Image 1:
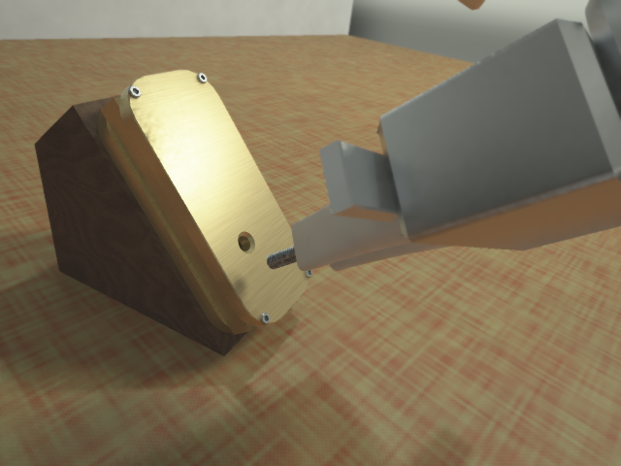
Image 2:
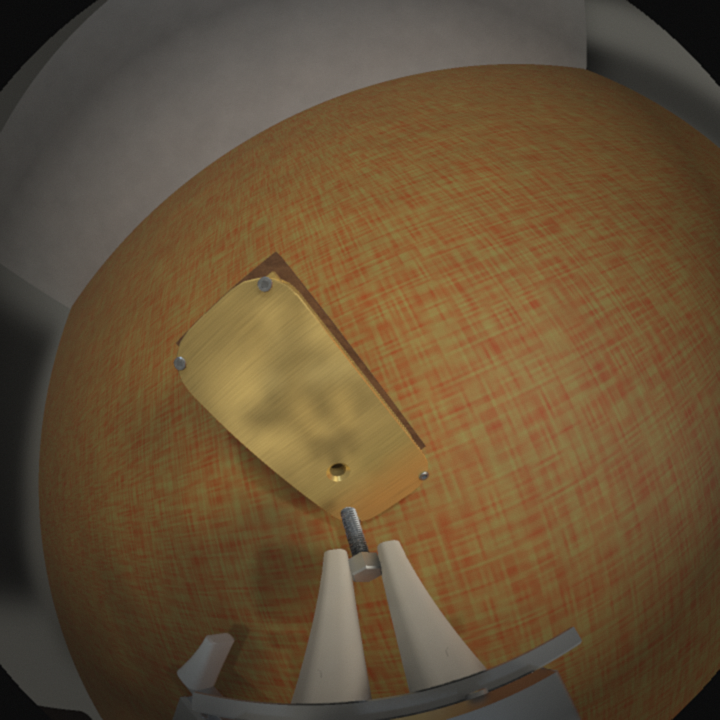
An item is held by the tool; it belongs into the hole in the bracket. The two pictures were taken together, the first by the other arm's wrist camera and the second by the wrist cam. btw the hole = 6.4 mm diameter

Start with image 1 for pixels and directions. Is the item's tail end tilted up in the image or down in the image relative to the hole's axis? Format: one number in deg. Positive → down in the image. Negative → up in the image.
0.4

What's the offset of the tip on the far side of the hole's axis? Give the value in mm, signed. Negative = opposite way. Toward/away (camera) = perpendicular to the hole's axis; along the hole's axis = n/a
-2.9

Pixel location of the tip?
[271, 262]

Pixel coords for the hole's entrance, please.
[246, 242]

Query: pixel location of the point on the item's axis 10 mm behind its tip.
[291, 255]

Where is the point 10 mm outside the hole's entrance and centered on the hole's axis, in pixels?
[264, 235]

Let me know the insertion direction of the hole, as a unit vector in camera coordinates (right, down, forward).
[-0.76, 0.30, 0.58]

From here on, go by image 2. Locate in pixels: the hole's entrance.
[338, 472]

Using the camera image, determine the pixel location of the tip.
[347, 511]

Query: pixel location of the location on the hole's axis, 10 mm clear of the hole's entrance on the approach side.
[342, 489]

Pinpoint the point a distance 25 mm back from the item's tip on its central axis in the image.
[364, 566]

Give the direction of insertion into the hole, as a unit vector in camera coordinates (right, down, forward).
[-0.22, -0.36, 0.91]

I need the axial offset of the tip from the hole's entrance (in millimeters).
11.3 mm

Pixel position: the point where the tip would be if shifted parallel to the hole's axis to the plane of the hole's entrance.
[342, 491]

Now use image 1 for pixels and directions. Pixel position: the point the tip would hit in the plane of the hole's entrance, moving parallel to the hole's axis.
[251, 269]

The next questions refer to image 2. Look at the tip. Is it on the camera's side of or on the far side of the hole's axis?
Far side

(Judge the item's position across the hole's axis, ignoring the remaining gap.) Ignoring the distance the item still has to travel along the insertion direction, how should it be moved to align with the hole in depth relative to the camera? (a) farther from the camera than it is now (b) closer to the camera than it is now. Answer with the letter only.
b
